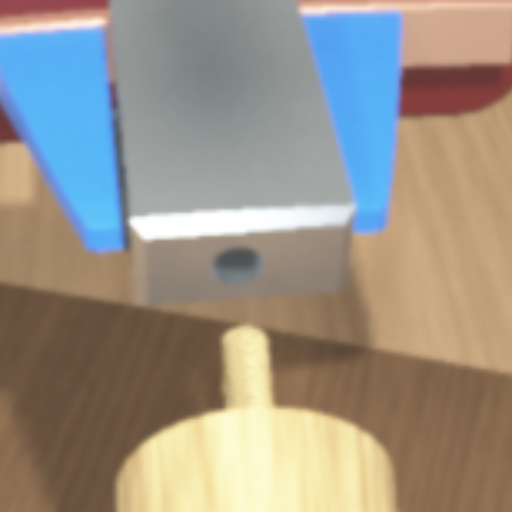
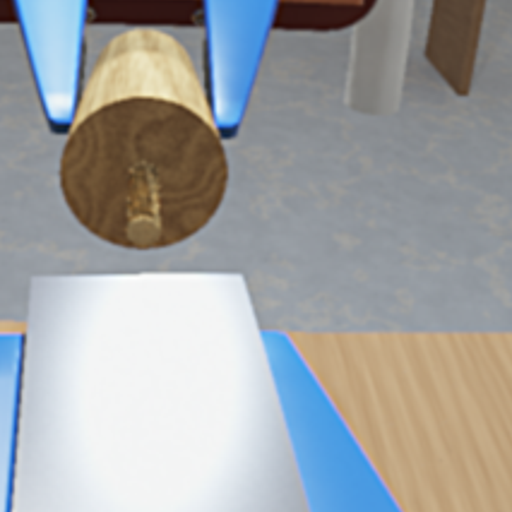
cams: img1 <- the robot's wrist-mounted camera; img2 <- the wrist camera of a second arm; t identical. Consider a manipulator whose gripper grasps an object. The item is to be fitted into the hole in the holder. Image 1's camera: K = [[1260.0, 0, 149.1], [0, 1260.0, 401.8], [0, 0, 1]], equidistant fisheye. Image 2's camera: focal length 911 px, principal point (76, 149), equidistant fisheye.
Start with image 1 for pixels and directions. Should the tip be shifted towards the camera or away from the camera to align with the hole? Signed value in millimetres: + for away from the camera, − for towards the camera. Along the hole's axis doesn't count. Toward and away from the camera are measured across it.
5.3
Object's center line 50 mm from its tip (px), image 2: (143, 126)
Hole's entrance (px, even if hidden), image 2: (141, 318)
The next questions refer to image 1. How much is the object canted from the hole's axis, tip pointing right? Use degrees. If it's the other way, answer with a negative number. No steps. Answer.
4
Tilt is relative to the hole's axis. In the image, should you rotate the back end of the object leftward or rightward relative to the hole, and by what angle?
Rightward, 4°
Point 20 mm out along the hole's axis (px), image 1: (255, 373)
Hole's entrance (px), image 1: (237, 266)
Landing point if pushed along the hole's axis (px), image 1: (228, 241)
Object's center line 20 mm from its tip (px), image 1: (253, 467)
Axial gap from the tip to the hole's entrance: 18.6 mm
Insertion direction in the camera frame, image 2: [0.00, 0.39, -0.92]
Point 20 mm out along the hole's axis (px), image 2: (134, 255)
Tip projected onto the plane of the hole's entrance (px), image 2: (151, 290)
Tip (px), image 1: (244, 341)
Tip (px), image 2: (143, 233)
